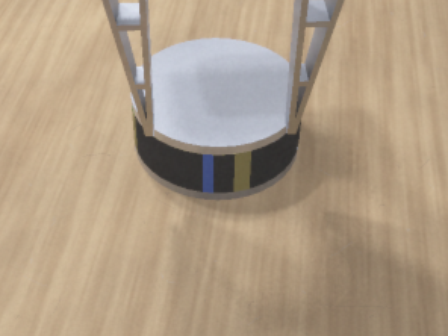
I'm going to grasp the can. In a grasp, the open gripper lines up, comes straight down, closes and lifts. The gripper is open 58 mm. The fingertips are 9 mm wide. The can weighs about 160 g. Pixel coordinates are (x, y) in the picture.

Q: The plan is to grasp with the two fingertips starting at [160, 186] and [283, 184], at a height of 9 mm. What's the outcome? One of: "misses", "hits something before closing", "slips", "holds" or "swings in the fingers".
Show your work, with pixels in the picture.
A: Way in: clear.
The fingers overlap it by 26 mm from their tips.
They meet a corner or a slope.
That's too steep for friction to hold.
Answer: slips
